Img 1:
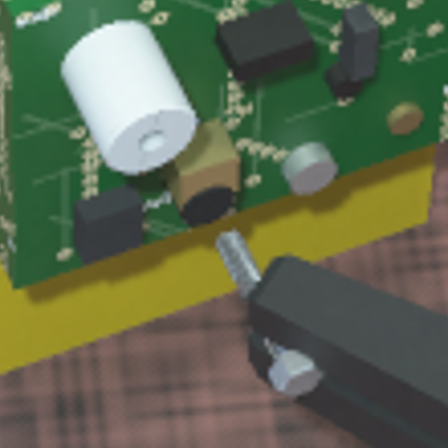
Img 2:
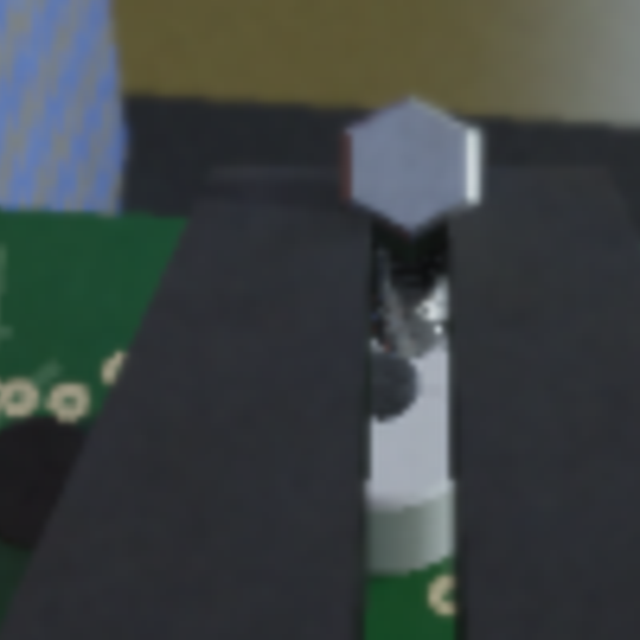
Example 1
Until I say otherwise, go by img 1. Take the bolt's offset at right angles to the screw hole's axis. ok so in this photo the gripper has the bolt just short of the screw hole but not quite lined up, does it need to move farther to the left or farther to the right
farther to the left
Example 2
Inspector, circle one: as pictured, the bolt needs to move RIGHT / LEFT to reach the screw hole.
Left
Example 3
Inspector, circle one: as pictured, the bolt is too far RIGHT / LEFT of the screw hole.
Right
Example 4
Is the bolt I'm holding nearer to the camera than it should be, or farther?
It's nearer than it should be.
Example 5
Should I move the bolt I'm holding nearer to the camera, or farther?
I should move it farther.
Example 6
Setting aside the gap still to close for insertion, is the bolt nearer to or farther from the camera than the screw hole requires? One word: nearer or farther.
nearer
